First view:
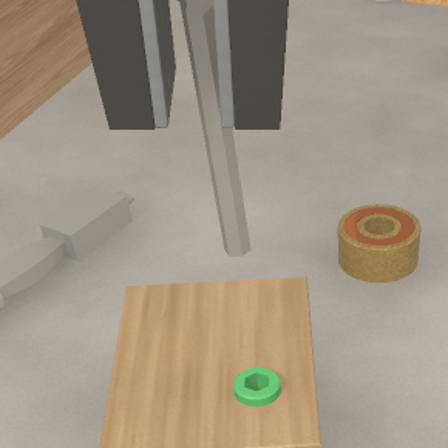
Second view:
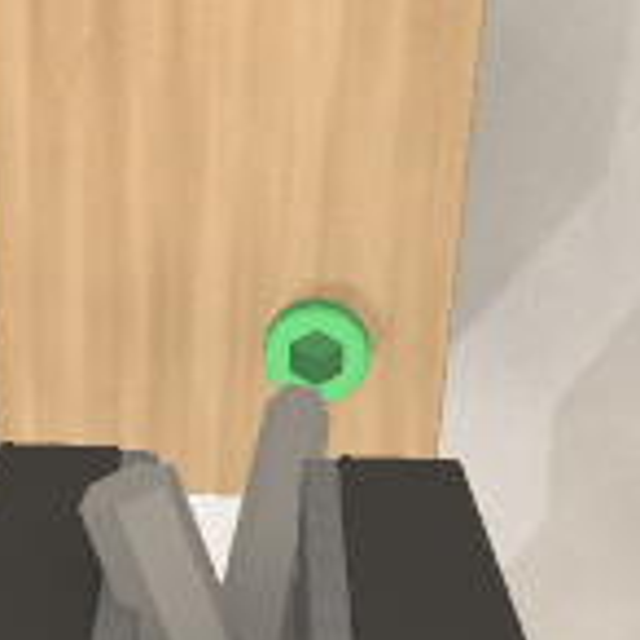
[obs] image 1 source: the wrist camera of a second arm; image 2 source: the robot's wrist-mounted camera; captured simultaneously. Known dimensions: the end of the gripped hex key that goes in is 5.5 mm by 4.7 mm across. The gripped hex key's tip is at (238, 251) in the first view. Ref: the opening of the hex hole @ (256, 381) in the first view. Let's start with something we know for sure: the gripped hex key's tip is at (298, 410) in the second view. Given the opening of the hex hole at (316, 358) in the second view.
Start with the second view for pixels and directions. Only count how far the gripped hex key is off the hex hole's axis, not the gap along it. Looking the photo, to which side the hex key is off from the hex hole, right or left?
Left
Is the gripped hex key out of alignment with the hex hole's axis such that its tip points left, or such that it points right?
right
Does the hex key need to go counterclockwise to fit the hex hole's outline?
No
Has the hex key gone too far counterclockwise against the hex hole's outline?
Yes
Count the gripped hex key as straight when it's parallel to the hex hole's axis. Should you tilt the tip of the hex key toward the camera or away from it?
toward
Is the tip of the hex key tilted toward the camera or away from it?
away
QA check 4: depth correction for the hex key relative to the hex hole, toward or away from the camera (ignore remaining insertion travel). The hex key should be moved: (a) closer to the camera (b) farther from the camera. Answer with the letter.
b
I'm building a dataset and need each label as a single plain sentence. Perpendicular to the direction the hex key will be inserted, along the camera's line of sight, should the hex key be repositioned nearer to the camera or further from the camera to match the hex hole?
It should be repositioned further from the camera.
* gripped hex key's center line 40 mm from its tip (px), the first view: (202, 42)
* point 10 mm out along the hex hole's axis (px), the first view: (253, 347)
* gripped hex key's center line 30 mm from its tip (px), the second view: (263, 592)
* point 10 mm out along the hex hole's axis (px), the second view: (314, 402)
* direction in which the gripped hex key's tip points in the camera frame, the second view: [0.11, -0.41, 0.90]
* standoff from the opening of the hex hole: 28.6 mm
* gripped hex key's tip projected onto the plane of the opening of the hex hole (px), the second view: (306, 279)
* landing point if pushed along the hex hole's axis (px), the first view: (250, 358)
